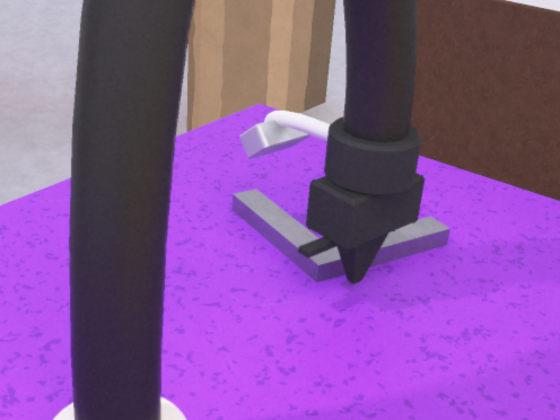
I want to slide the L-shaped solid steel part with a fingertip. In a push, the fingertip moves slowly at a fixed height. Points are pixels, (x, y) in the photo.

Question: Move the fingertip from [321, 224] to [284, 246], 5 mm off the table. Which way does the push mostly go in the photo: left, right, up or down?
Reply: left

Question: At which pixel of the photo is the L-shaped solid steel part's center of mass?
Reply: [331, 237]

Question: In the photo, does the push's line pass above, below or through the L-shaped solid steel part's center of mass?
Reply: Above it

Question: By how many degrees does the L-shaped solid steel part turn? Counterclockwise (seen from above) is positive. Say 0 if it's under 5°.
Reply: 14
